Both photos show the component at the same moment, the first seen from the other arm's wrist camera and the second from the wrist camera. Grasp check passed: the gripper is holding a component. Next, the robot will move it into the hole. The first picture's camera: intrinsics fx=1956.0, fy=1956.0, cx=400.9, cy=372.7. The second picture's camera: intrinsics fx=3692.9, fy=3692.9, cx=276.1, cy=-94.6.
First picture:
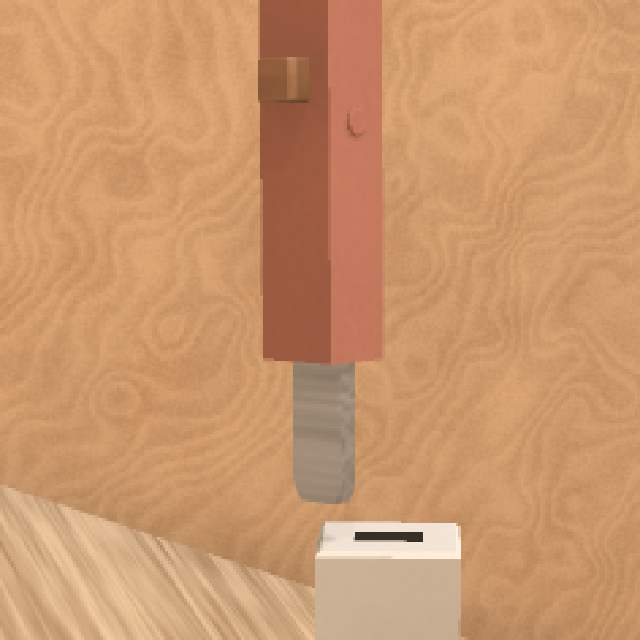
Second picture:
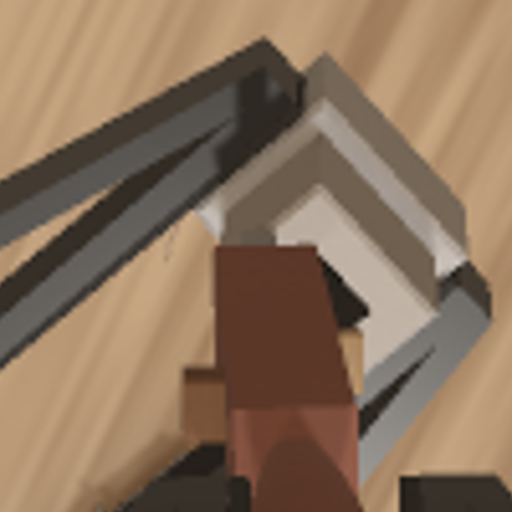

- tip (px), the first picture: (324, 501)
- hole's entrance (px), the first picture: (389, 536)
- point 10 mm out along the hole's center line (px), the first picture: (390, 407)
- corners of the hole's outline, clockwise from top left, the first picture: (355, 531), (423, 532), (423, 541), (354, 540)
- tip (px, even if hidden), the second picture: (257, 262)
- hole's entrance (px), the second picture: (327, 293)
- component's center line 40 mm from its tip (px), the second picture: (291, 451)
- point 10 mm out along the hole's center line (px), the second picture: (325, 348)
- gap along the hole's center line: 0.3 cm
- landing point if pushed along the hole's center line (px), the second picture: (259, 247)
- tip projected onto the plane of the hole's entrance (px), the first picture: (324, 540)

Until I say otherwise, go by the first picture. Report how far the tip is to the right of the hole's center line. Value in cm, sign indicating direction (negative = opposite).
-0.5

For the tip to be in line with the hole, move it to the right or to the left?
right

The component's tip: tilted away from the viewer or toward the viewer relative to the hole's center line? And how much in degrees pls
toward, 6°

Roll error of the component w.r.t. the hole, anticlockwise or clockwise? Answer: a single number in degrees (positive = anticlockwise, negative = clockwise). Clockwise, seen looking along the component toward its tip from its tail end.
-40

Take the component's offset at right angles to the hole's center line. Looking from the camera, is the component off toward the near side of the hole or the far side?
Near side
